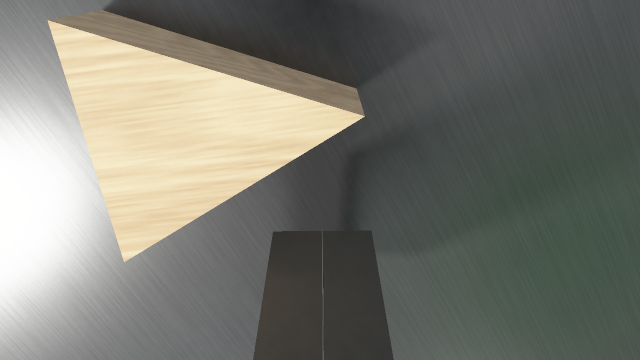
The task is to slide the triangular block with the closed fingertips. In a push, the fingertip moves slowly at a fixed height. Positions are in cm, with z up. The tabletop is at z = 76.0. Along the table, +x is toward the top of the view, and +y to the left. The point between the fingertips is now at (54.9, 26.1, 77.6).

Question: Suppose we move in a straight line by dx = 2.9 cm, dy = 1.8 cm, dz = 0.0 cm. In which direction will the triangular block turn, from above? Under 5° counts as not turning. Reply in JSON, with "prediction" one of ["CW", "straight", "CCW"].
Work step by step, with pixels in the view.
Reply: The push goes from (322, 280) to (217, 137).
In the view, it goes mostly up.
The center of mass is at (193, 122). Projected to the push's height, it's at (186, 132).
The push's line passes right of the center of mass.
Pushing up, right of the center of mass, turns it counterclockwise.
Answer: {"prediction": "CCW"}

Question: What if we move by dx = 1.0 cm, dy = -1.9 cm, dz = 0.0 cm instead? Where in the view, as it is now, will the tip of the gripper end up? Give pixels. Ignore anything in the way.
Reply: (423, 233)
